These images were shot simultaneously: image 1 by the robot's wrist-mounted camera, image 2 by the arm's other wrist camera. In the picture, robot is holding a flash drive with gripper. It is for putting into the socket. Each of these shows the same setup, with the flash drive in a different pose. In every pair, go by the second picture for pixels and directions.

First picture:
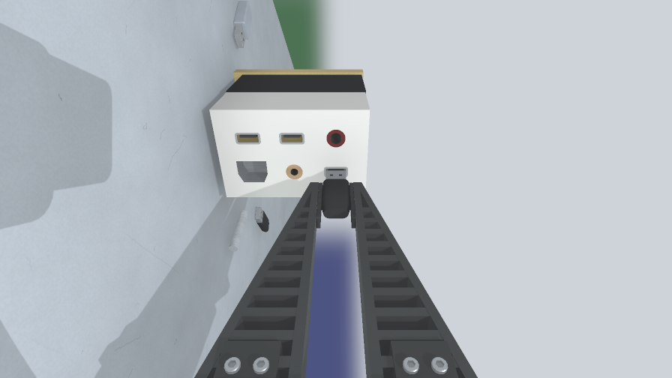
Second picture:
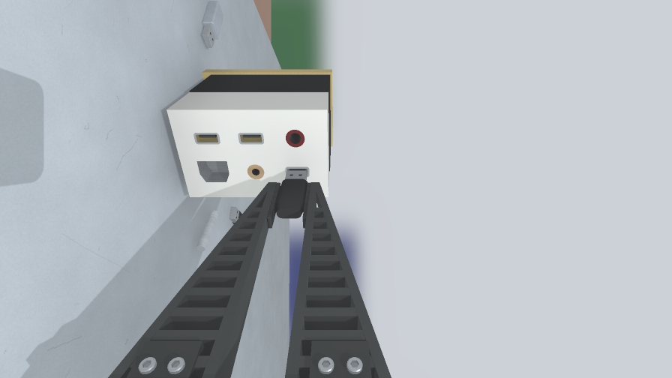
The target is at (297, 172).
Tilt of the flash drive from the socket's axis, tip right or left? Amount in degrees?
0°

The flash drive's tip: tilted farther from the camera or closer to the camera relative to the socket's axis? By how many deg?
0°
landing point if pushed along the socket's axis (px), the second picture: (297, 172)
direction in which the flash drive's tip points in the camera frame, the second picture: [0.00, -0.52, 0.85]

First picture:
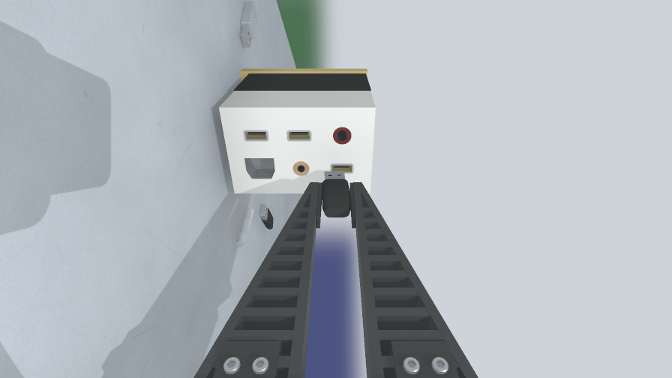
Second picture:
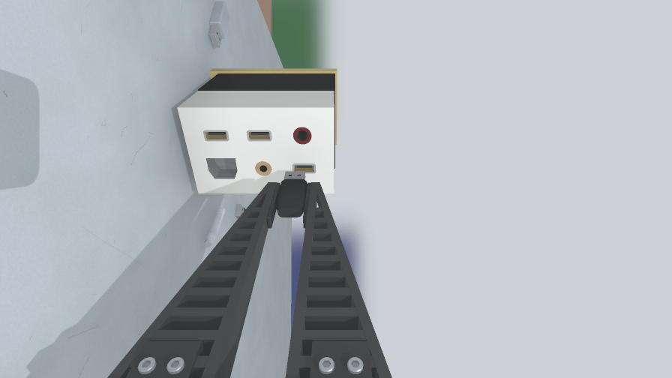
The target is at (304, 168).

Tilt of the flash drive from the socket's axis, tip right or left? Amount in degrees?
2° left

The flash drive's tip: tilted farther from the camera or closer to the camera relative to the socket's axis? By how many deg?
2° farther
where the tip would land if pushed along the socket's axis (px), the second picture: (296, 168)
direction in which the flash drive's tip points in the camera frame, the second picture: [-0.04, -0.50, 0.87]

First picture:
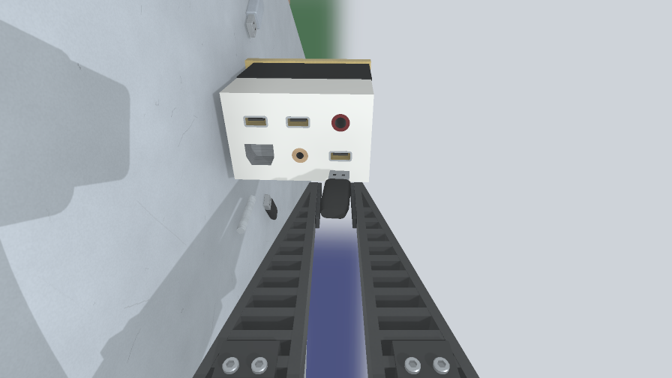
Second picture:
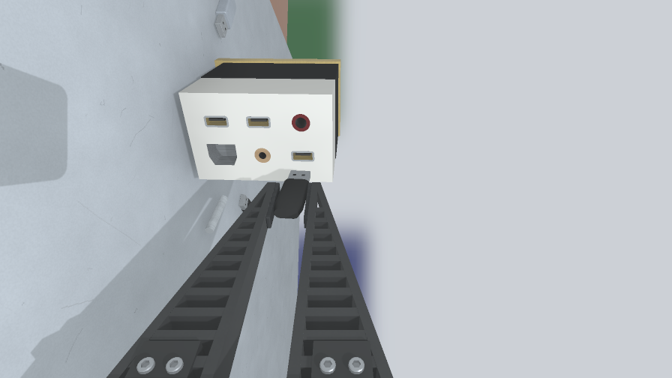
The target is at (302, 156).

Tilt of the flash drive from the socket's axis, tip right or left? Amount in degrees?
2° right

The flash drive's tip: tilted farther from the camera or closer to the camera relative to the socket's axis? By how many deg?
1° closer
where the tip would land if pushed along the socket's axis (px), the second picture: (303, 164)
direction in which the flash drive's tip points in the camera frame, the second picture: [0.09, -0.52, 0.85]

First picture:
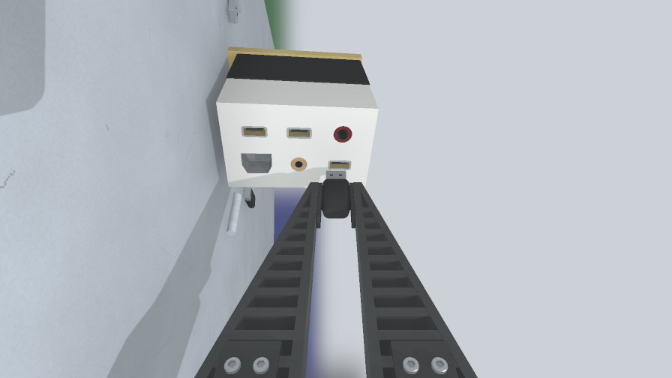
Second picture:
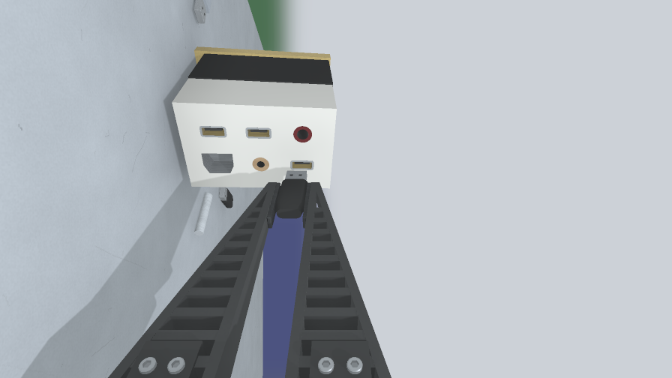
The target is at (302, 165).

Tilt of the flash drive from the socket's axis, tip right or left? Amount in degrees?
5° right

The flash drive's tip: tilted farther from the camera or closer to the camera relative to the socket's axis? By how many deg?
7° farther
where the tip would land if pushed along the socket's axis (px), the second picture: (297, 165)
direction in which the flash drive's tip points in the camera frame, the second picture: [0.00, -0.52, 0.85]

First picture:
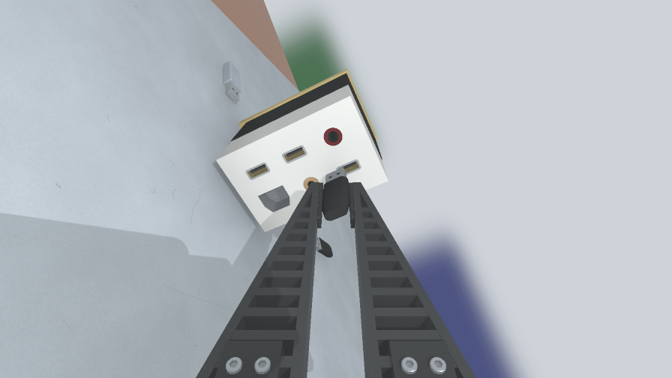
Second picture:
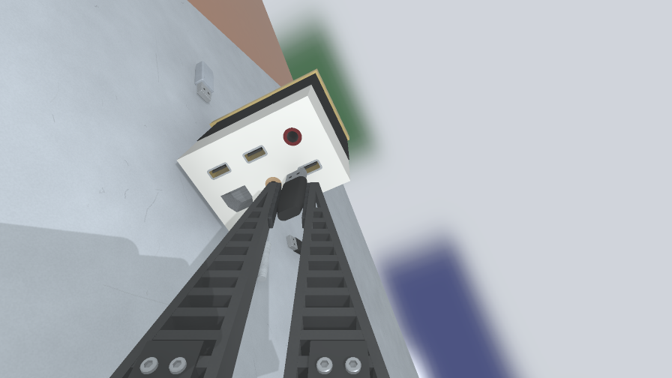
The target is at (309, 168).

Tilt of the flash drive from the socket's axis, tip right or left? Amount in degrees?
1° left

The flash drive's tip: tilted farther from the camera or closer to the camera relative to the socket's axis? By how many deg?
5° closer
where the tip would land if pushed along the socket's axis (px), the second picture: (297, 172)
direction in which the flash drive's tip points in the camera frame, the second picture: [0.00, -0.52, 0.85]
